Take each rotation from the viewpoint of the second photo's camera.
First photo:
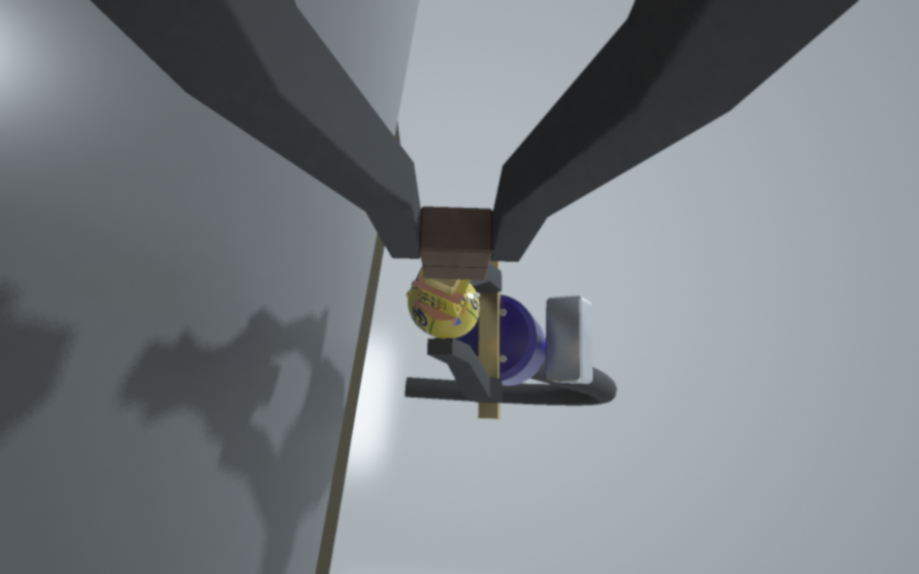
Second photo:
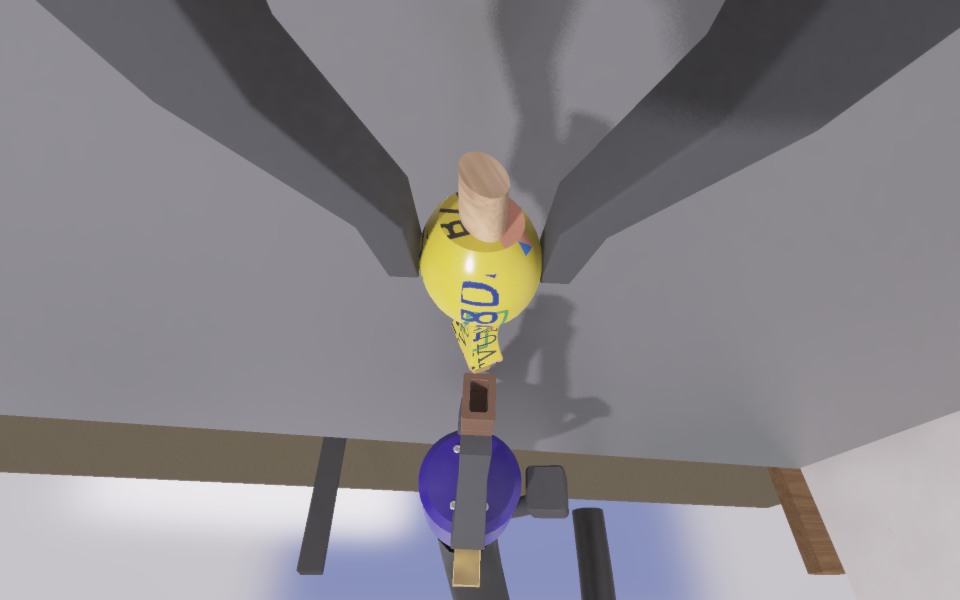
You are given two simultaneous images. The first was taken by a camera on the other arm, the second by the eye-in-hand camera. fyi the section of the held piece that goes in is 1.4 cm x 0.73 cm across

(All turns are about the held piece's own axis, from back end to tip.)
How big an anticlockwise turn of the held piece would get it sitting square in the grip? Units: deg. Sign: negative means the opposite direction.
-22.7
